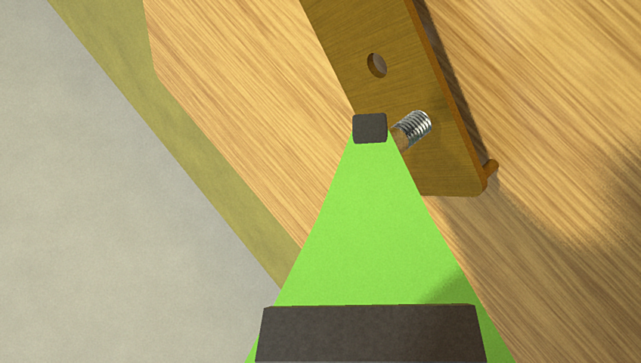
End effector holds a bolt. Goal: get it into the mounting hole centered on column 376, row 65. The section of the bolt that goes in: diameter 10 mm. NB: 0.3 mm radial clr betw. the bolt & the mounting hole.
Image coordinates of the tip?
(421, 121)

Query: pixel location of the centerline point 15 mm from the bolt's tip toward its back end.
(395, 141)

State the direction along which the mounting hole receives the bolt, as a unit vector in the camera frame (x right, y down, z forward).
[0.72, -0.53, 0.44]

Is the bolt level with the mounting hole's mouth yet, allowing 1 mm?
No

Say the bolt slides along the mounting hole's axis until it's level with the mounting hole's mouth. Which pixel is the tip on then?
(432, 112)

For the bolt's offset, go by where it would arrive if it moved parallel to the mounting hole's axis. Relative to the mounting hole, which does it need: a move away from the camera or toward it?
away

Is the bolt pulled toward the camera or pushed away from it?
pulled

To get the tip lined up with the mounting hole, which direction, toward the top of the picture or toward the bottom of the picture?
Up

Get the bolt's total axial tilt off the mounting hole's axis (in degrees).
0°
